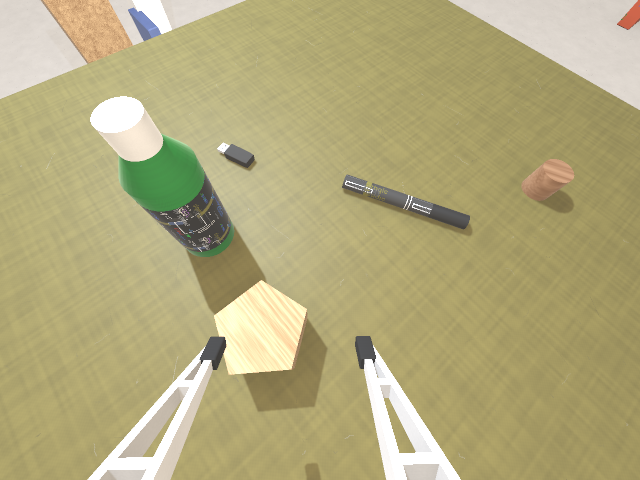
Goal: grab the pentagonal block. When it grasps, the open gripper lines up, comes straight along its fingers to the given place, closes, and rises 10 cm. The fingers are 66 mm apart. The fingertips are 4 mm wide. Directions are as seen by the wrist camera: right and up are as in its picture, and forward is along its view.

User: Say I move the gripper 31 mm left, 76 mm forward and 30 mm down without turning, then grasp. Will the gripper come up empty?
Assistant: No.

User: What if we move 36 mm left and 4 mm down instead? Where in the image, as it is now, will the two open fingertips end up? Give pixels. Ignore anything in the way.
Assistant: [155, 348] and [285, 348]

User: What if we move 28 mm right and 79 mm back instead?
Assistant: [231, 468] and [516, 462]
